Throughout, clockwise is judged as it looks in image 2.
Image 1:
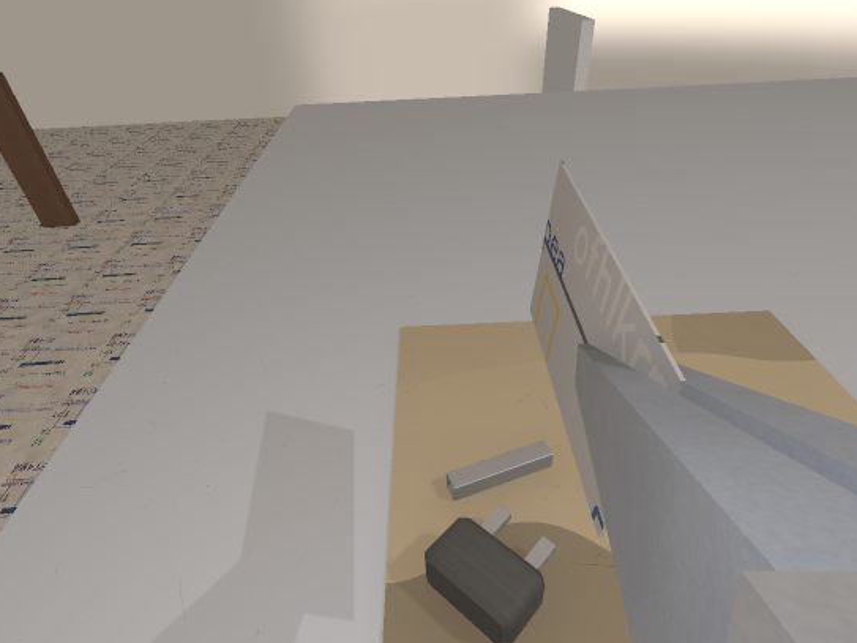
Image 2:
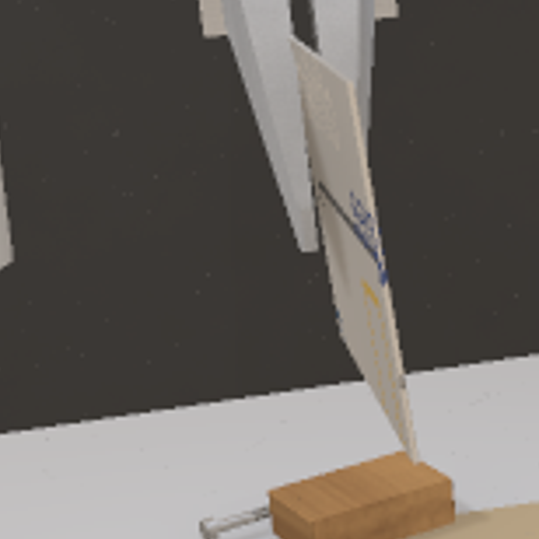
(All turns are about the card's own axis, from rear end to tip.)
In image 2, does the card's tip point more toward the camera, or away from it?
Toward
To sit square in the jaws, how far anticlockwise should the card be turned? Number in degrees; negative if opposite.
-3
